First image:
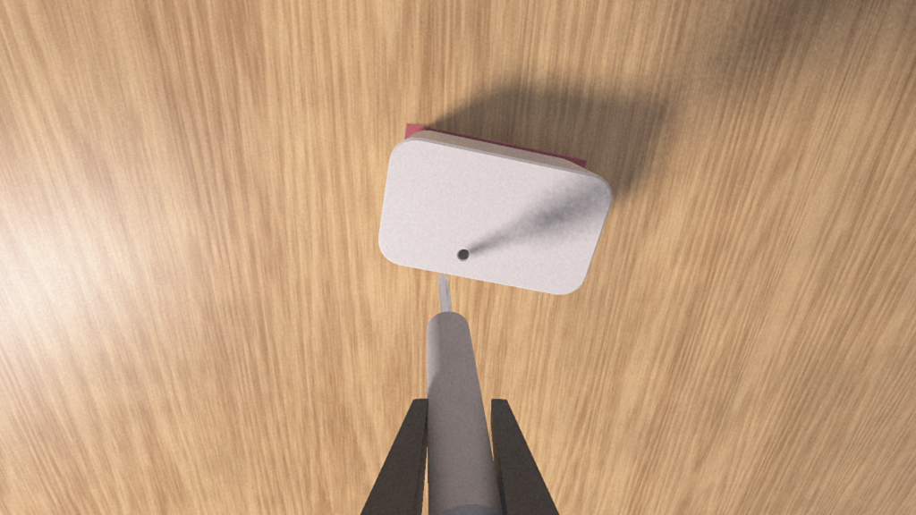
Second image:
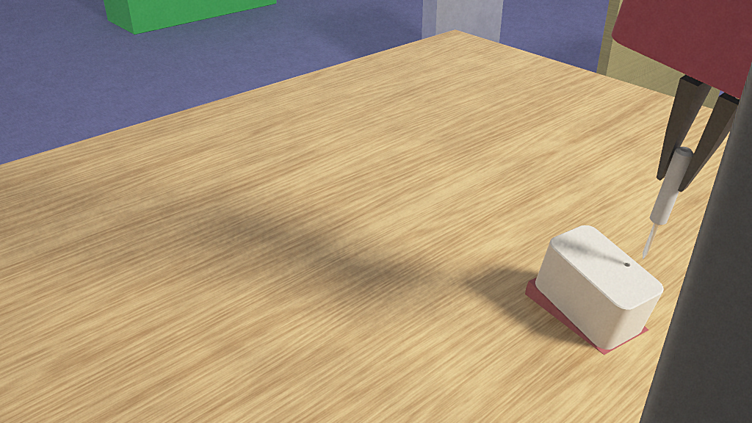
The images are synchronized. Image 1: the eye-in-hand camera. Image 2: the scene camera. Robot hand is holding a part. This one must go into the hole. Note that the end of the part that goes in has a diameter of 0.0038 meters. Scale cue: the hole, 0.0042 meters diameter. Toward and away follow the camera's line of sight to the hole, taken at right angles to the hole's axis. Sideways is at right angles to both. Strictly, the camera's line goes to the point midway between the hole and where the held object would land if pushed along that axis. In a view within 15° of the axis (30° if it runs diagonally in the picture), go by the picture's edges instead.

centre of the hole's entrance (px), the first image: (463, 255)
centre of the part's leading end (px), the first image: (442, 274)
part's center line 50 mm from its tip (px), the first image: (451, 363)
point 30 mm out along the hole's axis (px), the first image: (464, 288)
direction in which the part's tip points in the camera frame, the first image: [-0.08, -0.40, 0.92]
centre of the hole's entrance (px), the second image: (626, 264)
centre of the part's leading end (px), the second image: (642, 258)
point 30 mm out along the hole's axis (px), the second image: (640, 234)
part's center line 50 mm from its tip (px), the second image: (664, 202)
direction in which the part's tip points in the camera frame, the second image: [-0.07, 0.81, 0.58]
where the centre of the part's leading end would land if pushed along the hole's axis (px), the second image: (638, 267)
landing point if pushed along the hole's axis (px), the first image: (443, 264)
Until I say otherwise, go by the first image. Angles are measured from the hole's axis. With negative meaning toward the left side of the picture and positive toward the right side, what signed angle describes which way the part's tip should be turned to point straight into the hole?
+5°
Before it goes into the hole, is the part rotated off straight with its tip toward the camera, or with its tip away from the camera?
It's rotated with its tip toward the camera.
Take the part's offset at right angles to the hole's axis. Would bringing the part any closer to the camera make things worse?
No
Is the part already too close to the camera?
No
